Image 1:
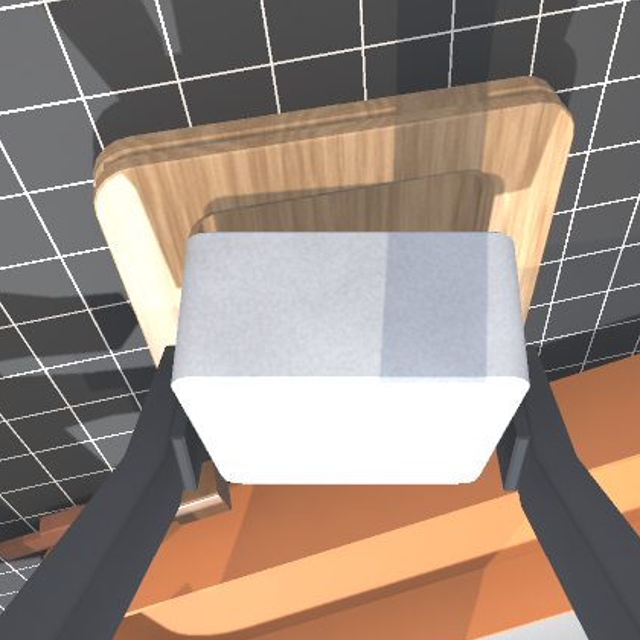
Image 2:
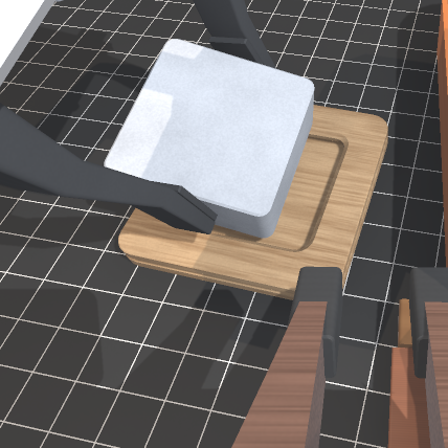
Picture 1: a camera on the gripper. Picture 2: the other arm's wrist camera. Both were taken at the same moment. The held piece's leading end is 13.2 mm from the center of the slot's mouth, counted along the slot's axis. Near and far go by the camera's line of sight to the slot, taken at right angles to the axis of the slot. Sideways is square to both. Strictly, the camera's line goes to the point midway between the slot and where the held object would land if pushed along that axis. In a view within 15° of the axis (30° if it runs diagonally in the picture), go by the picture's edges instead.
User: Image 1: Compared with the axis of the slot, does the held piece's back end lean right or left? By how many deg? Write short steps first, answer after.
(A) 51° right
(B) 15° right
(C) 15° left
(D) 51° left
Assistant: Leading end at (350, 312)
20 mm back along its center line: (350, 402)
If it were straight, that would be at (373, 388)
The difference has a component of 26.6 px left
At about 5.22 px/mm, that's 26.6 / 5.22 = 5.1 mm
Its back end leans asin(5.1 / 20) = 15° that way, so its leading end points right
So: C
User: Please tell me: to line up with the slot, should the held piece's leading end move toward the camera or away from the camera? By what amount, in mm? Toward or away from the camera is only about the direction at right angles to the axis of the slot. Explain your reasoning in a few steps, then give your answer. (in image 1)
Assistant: Image 1: leading end at (350, 312), slot at (348, 300)
Image 2: leading end at (225, 155), slot at (260, 176)
Let g be the gap along the axis, d the offset away from image 1's camera, and s the offset to the right in image 1
s ≈ -0.3 mm
In image 1 it looks 2.3 mm out along the axis: 0.75 g + 0.67 d = 2.3
In image 2 it looks -10.4 mm across the axis (right is positive): 0.91 d + 0.42 s = -10.4
Solving: g = 13.2 mm, d = -11.3 mm
So: Away, 11.3 mm
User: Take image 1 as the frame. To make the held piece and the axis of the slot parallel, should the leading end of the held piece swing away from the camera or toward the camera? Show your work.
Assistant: If it were straight, the held piece would be seen about 49° from end-on
It's seen about 60° from end-on
Its back end leans 60 - 49 = 11° away from the camera, so its leading end points toward the camera
So: Away
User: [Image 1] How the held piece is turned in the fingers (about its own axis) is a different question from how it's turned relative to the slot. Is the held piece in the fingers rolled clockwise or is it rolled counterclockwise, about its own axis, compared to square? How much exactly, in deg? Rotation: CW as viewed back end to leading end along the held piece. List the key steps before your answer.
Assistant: Across its leading end, its midline runs from (215, 312) to (485, 312)
Square in the fingers, that would run from (215, 312) to (485, 312)
So it's rolled about 0°
So: 0°
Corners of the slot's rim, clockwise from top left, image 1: (193, 223), (488, 173), (459, 356), (239, 399)
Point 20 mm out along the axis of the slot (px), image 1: (369, 368)
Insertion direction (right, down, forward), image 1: [-0.22, -0.78, 0.58]
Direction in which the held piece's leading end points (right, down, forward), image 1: [0.00, -0.91, 0.41]
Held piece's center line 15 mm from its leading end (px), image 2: (220, 139)
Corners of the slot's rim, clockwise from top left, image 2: (223, 116), (346, 137), (304, 250), (163, 220)
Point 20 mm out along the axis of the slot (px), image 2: (250, 145)
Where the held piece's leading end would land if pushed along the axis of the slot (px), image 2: (233, 176)
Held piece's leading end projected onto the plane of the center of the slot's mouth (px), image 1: (336, 267)
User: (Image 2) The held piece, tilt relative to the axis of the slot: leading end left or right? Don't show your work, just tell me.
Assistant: Left
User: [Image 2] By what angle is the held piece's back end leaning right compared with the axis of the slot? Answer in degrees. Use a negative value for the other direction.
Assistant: 2
